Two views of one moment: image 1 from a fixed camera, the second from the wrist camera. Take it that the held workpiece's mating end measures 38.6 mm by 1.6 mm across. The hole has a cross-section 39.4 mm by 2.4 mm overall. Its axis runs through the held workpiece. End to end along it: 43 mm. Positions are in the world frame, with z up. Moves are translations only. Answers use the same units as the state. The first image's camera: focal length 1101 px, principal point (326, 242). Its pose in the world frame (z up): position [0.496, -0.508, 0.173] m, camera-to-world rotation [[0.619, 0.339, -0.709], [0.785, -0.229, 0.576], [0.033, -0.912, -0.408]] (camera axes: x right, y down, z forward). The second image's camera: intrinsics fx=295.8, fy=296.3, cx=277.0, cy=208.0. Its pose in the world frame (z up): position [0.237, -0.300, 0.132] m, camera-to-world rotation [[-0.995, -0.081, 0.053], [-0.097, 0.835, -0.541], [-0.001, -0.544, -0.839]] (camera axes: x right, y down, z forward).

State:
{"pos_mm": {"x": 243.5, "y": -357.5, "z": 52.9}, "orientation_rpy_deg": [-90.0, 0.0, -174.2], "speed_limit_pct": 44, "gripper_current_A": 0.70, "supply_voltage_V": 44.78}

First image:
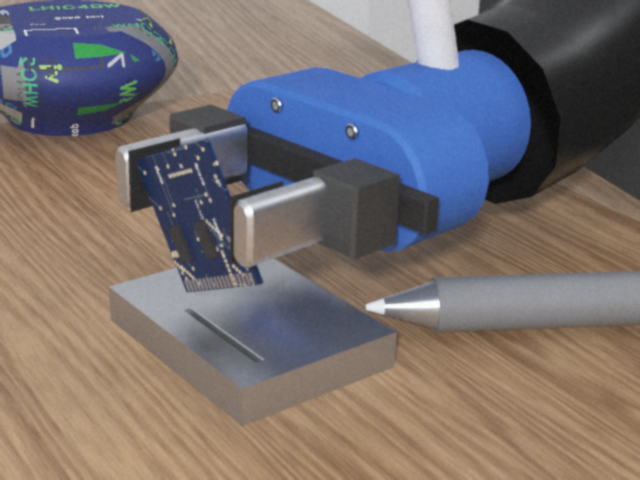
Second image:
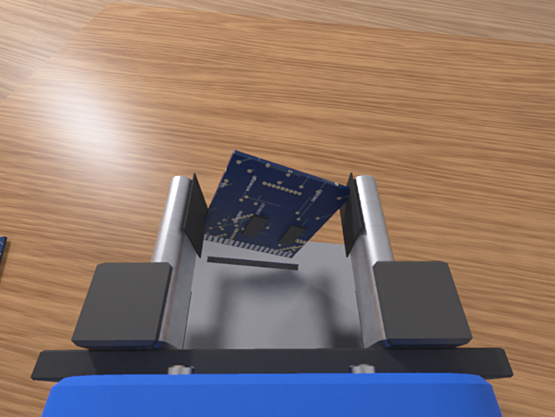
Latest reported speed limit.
44%
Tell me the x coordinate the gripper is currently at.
243.5
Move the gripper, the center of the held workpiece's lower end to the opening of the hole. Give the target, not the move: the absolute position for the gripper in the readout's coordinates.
{"x": 242.4, "y": -357.6, "z": 37.3}
